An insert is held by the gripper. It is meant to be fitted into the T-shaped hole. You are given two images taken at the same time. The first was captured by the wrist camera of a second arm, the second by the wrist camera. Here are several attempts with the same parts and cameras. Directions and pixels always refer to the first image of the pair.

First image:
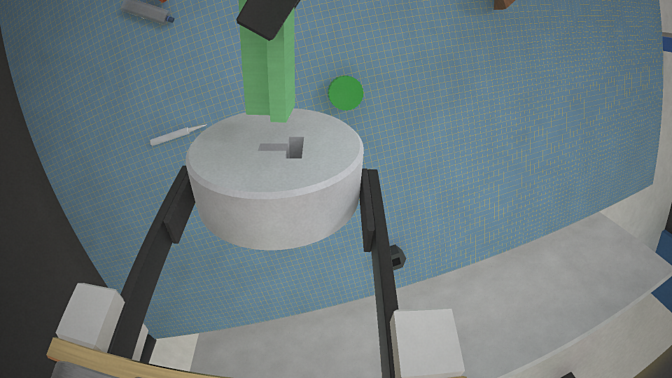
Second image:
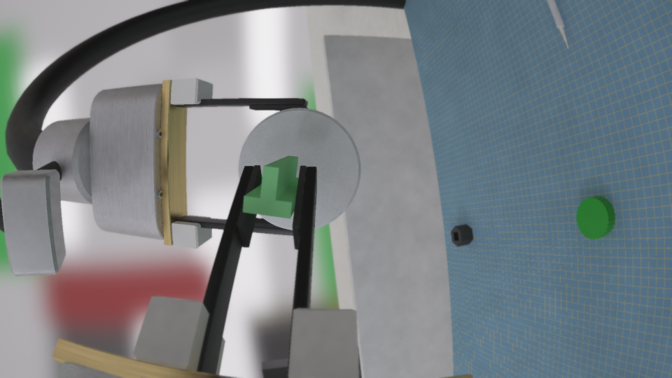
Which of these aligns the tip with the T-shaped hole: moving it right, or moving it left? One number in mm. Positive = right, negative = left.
3.1

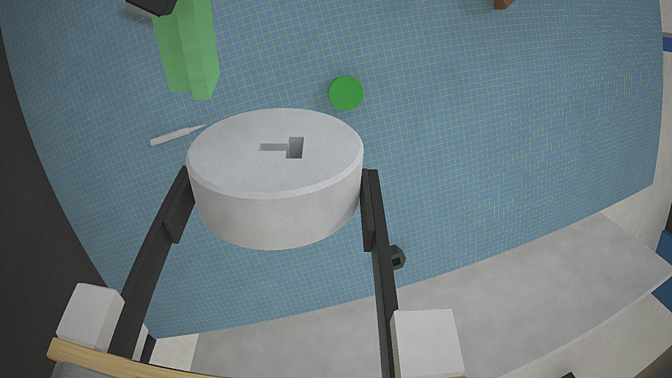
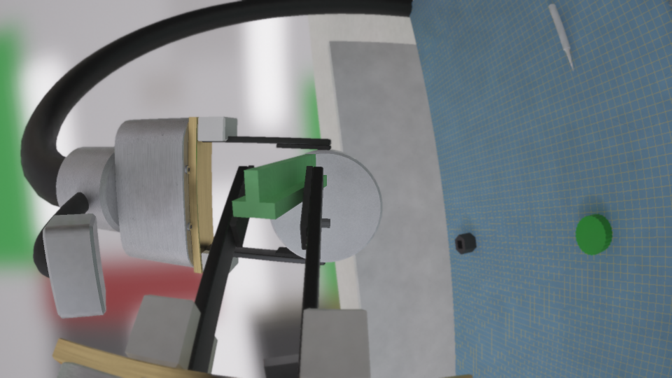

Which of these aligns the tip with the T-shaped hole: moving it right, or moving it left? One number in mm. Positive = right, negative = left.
25.4

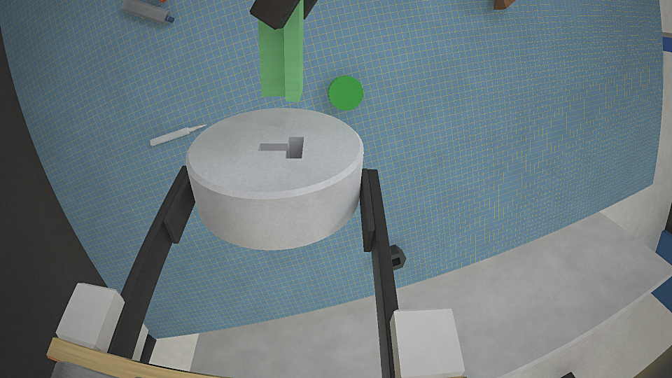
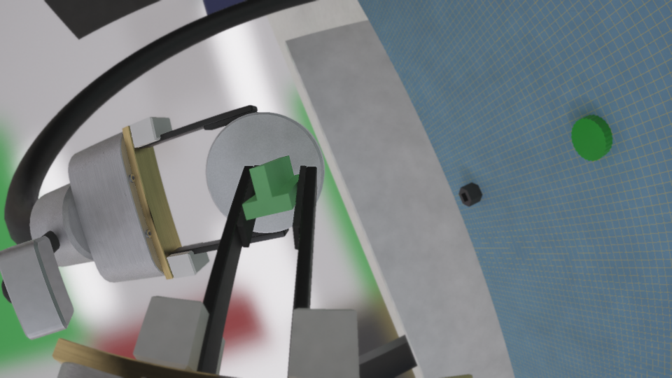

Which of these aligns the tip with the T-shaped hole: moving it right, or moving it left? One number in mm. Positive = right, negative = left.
-1.2

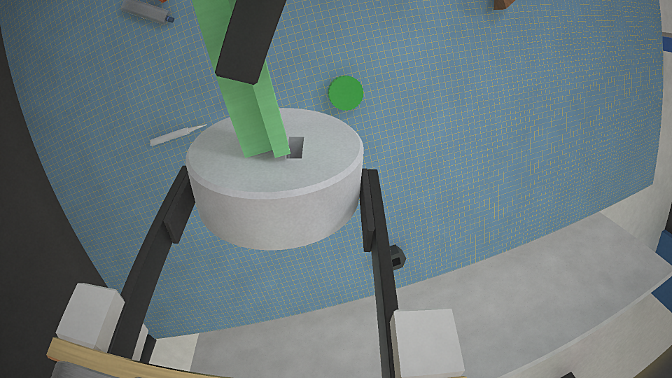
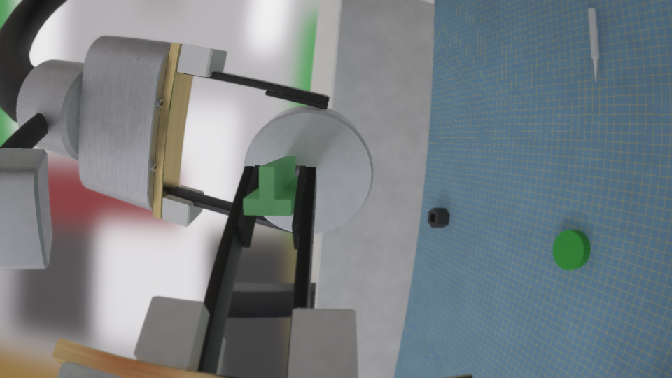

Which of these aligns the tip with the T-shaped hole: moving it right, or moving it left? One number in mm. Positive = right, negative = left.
4.6
